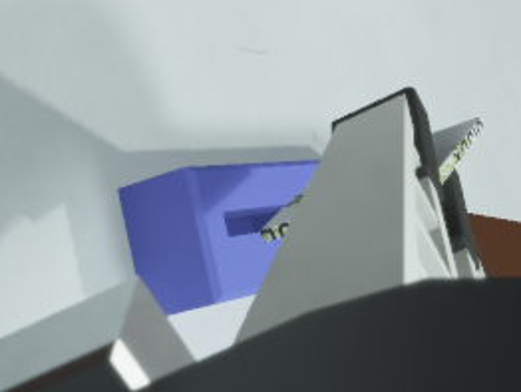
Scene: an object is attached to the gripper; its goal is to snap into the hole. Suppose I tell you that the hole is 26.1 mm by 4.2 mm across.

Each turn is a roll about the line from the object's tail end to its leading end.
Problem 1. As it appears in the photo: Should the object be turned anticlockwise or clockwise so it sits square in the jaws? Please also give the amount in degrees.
11° anticlockwise
